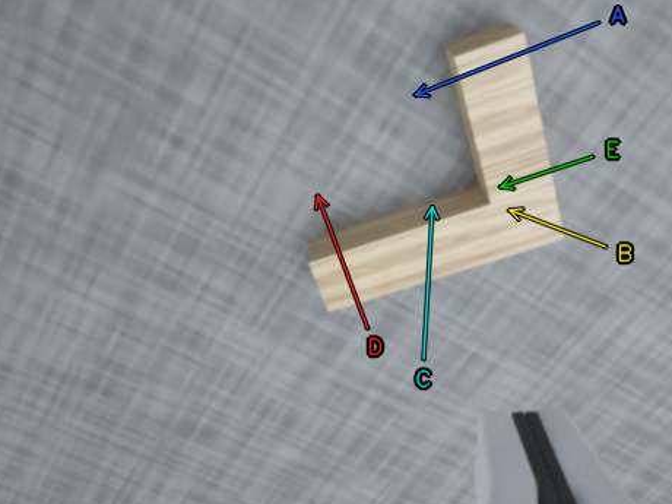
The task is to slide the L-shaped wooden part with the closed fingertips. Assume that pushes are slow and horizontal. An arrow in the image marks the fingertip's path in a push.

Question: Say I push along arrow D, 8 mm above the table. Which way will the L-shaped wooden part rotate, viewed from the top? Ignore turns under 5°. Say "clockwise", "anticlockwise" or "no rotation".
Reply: clockwise

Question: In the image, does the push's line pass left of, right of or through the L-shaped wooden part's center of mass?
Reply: Left of it

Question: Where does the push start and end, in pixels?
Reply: From [367, 328] to [317, 196]
